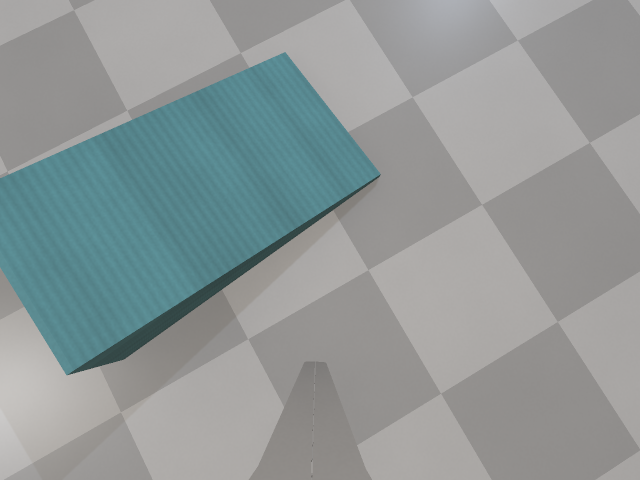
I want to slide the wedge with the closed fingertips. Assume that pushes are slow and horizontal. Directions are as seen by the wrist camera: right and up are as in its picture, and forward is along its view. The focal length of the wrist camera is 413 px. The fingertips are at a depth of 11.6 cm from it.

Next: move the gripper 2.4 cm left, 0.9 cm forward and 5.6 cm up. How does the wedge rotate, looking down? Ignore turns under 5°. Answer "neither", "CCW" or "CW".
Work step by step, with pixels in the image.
The push goes from [315, 367] to [236, 171].
In the image, it goes mostly up.
The center of mass is at [163, 216].
The push's line passes right of the center of mass.
Pushing up, right of the center of mass, turns it counterclockwise.
Answer: CCW
